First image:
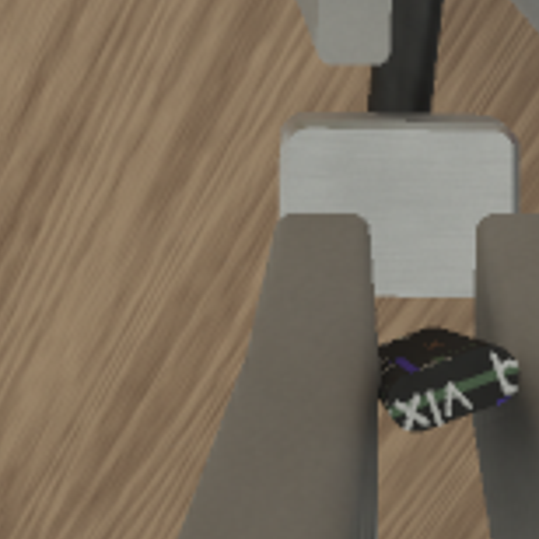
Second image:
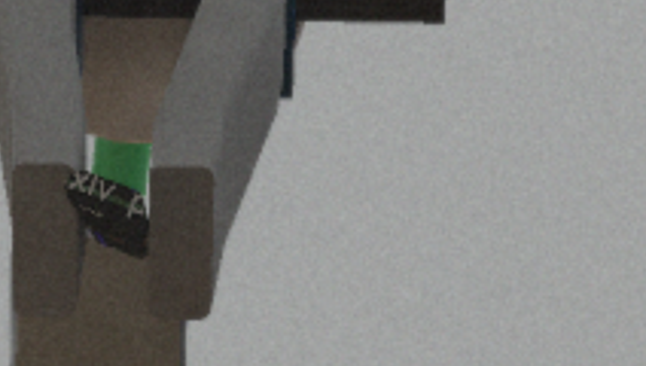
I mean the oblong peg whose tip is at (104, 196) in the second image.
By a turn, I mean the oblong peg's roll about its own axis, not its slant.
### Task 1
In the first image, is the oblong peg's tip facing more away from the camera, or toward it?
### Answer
away

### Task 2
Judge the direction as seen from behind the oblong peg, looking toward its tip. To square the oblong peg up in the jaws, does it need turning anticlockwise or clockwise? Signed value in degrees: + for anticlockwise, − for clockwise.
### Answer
-20
